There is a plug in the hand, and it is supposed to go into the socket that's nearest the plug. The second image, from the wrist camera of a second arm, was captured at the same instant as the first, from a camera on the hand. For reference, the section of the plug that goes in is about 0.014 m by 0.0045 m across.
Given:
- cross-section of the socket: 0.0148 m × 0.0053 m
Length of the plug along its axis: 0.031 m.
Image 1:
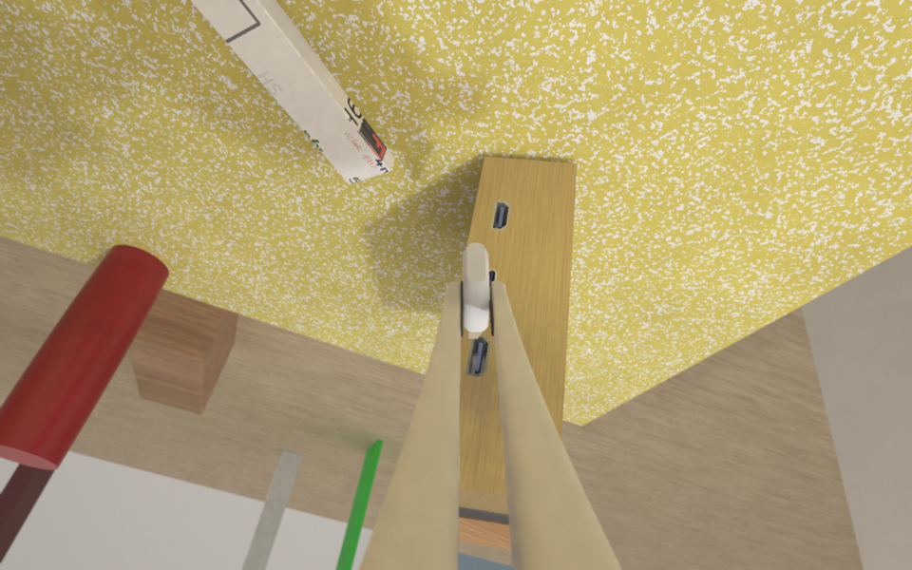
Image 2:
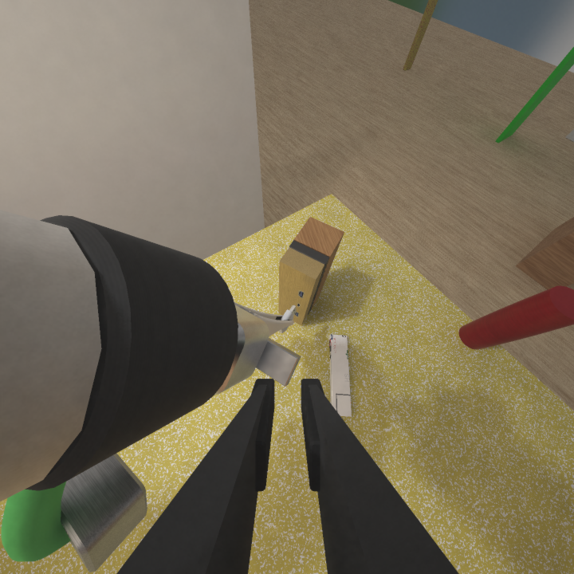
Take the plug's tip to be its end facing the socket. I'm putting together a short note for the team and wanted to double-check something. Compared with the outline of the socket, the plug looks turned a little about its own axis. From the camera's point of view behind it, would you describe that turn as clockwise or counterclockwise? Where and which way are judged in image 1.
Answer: Counterclockwise
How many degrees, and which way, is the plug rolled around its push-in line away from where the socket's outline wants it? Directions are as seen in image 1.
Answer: 9.1° counterclockwise.
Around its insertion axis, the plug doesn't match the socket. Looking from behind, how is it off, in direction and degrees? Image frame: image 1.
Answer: Counter-clockwise by 9.1°
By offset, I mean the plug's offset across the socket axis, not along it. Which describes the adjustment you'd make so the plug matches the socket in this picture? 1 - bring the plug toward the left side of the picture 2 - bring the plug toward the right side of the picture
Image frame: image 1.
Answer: 2
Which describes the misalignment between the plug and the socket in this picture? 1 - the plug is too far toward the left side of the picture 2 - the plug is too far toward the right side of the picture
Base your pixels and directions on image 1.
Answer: 1
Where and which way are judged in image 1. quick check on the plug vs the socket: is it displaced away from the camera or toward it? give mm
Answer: away from the camera, 3.1 mm
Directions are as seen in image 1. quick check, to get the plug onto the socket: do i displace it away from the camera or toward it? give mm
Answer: toward the camera, 3.1 mm
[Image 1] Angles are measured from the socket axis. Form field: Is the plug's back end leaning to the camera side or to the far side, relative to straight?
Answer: The back end leans 1.5° to the camera side.
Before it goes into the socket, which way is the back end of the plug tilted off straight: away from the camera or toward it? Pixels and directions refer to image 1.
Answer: The back end is tilted 1.5° toward the camera.
